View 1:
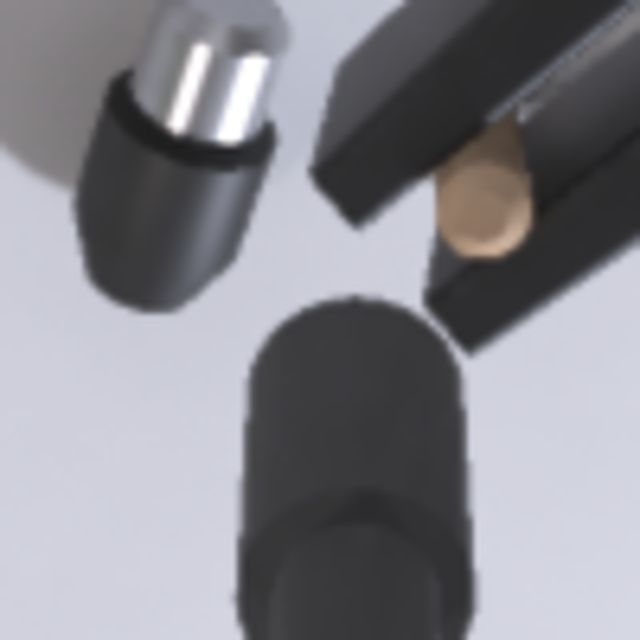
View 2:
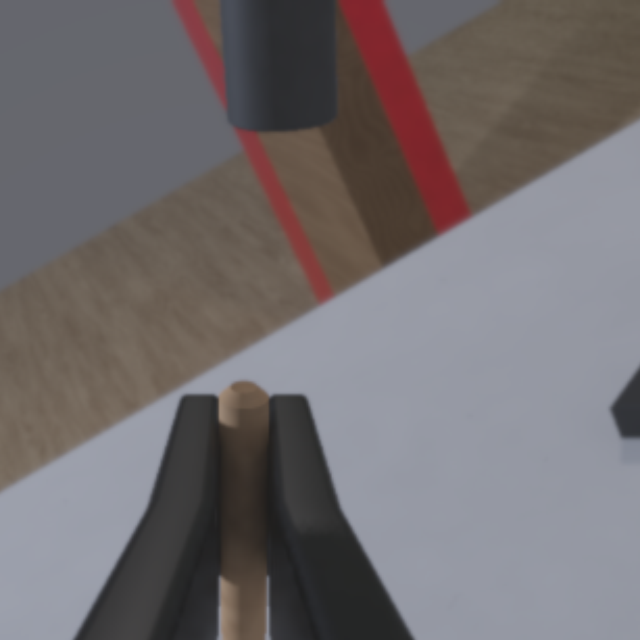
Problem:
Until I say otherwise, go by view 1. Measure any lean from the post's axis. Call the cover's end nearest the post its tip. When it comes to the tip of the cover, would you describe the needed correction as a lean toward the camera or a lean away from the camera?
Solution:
Away
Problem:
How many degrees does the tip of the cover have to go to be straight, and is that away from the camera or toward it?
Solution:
5°, away from the camera
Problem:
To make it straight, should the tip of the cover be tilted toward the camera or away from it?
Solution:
The tip should be tilted 5° away from the camera.
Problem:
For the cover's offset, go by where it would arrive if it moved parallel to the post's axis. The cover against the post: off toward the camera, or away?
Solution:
away
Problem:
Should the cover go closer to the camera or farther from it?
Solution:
Closer
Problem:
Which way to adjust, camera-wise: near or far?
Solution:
Near.
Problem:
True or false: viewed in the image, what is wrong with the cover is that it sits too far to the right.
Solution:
False
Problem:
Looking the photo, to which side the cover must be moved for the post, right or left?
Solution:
Right
